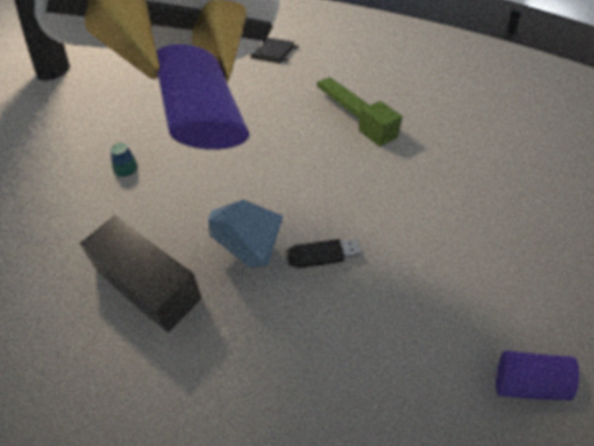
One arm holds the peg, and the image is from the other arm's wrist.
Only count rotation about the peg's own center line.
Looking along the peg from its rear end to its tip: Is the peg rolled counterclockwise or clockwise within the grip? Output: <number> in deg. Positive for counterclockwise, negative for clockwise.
0

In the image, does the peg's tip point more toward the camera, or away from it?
toward
